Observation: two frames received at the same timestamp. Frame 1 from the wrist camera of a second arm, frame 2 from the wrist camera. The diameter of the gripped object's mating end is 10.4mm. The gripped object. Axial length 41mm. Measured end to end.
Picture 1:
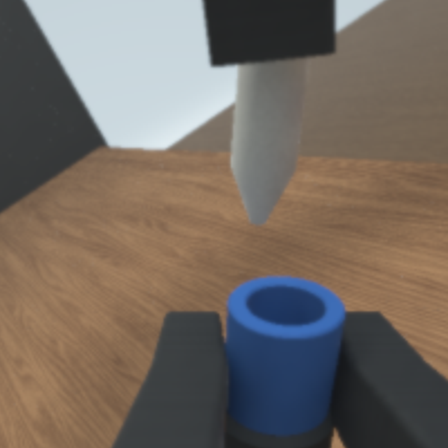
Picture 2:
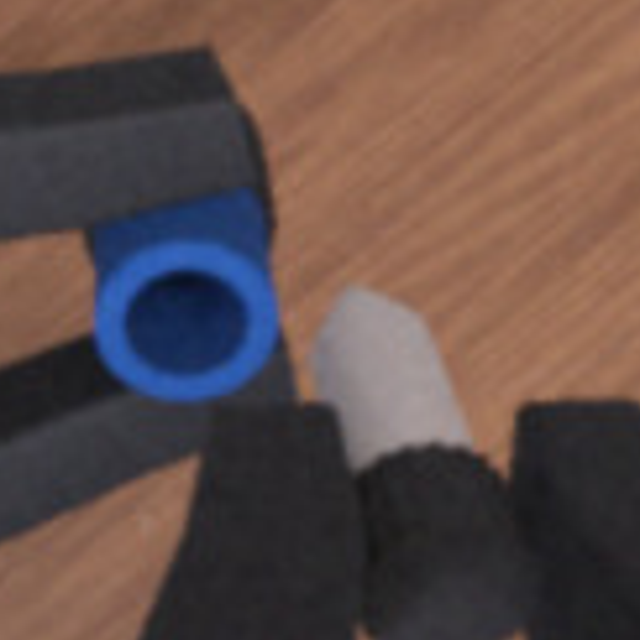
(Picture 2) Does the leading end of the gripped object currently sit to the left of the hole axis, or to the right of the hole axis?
right
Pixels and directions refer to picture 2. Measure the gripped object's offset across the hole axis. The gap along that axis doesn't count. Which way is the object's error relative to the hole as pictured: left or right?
Right
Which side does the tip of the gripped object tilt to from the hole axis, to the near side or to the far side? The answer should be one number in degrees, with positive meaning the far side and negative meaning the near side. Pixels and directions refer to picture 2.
-1
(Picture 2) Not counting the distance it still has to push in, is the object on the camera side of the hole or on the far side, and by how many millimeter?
On the camera side, 3.8 mm.
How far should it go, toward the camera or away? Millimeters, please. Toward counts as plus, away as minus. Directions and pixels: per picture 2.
-3.8 mm
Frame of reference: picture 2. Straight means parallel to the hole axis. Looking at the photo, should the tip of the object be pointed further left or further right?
It should be pointed further right.
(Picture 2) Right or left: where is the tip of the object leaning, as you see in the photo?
left
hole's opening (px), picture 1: (286, 303)
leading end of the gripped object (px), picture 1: (257, 221)
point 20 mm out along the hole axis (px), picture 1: (300, 176)
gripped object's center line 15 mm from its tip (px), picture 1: (266, 130)
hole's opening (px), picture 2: (186, 325)
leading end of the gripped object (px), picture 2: (353, 298)
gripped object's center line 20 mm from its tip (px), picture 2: (394, 425)
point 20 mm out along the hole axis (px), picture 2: (195, 445)
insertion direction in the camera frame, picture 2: [-0.04, -0.59, 0.81]
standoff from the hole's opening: 6.4 mm
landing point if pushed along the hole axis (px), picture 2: (344, 264)
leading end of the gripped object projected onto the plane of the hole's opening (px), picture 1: (254, 256)
